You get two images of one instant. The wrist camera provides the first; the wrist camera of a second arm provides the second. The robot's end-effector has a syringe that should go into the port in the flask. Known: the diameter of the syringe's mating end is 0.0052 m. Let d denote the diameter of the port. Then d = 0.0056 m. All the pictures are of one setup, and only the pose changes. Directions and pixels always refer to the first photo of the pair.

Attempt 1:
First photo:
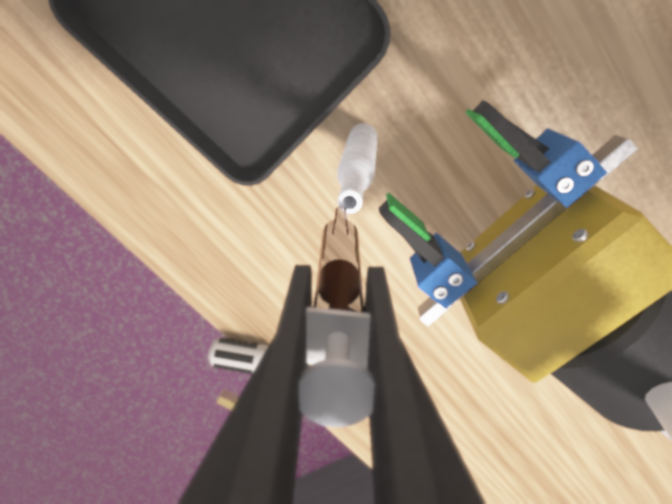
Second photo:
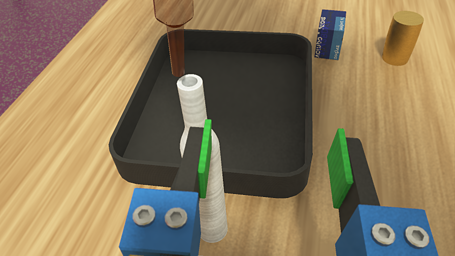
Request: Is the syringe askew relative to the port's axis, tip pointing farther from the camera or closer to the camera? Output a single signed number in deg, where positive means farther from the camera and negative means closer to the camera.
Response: 3.9
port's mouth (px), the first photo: [349, 202]

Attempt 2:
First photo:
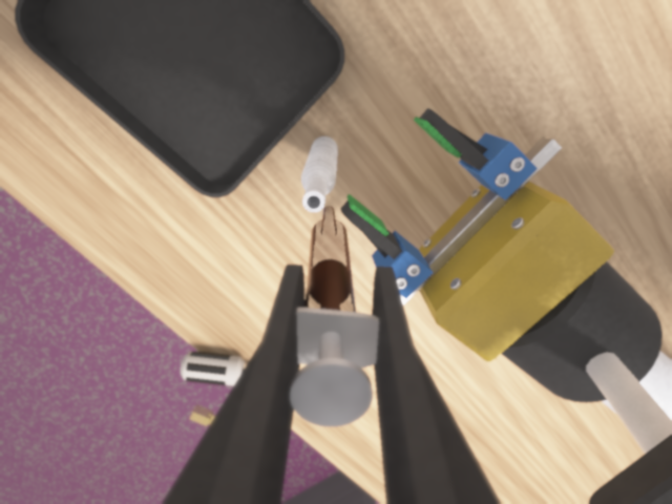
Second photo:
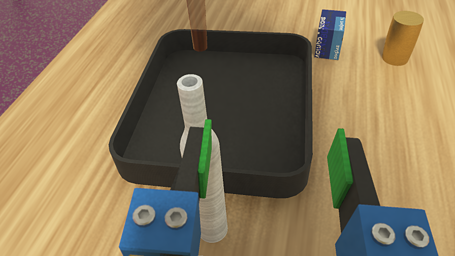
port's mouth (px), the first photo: [313, 202]

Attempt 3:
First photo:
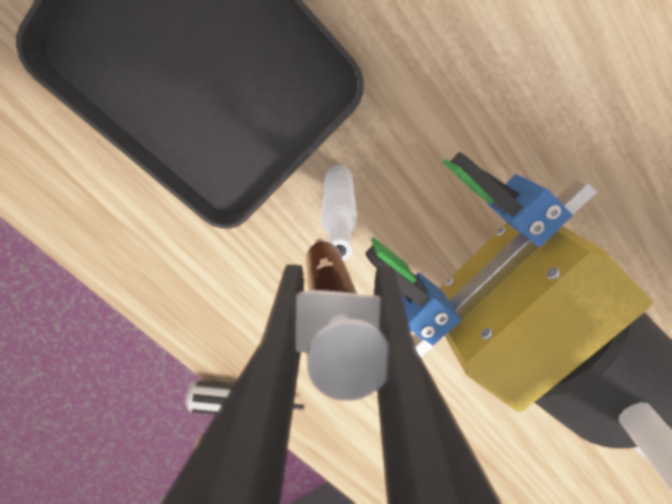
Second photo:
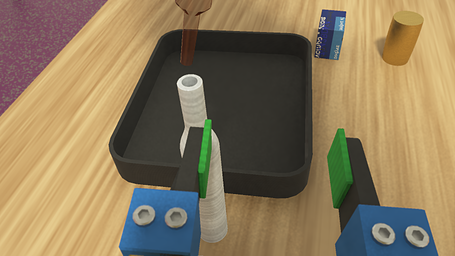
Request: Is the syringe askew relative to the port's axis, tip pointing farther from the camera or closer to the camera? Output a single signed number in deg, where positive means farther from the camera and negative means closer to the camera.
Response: 12.2
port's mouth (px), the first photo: [339, 250]
